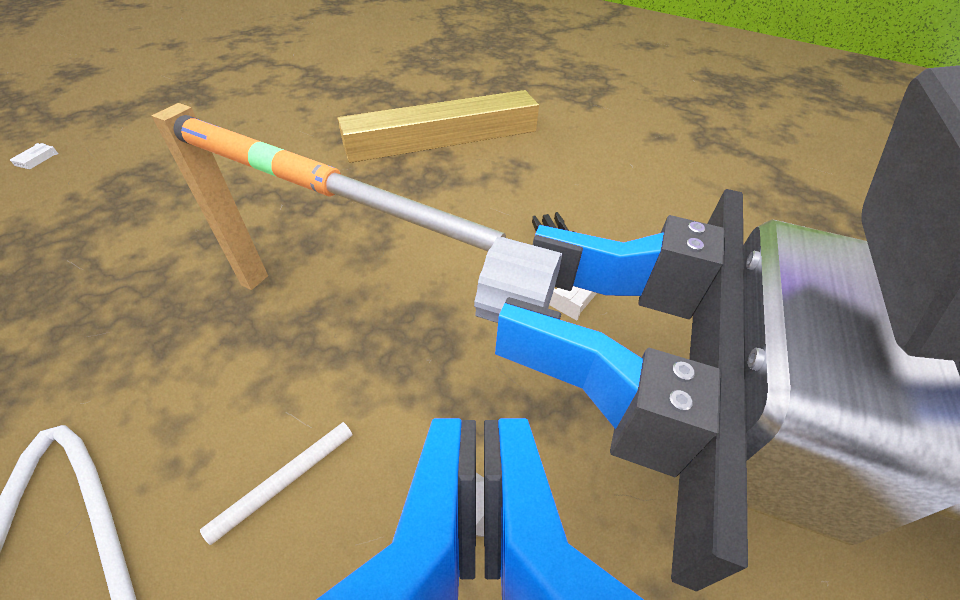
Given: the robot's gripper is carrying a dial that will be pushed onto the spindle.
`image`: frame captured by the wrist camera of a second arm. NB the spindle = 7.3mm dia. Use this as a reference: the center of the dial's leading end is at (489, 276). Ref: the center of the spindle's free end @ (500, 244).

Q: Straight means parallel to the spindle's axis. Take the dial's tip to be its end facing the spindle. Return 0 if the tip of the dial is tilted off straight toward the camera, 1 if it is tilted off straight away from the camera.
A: 0
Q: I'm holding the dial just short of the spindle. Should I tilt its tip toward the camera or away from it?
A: Away from the camera.
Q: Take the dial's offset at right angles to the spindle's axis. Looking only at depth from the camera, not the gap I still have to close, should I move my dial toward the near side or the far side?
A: Toward the far side.
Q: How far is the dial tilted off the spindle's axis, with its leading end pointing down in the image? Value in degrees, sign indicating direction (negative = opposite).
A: 5.0
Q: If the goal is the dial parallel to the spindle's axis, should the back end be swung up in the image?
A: No
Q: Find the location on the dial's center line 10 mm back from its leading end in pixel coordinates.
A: (520, 285)
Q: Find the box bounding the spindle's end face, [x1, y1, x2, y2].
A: [495, 233, 505, 255]
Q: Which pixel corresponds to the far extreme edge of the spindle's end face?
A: (503, 245)
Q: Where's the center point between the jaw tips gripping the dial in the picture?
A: (518, 286)
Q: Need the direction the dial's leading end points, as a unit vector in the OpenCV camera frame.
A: [-0.94, -0.28, 0.21]
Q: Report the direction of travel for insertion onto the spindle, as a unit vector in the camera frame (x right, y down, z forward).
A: [-0.88, -0.36, 0.29]
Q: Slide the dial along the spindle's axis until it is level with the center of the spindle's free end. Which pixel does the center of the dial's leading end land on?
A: (482, 274)
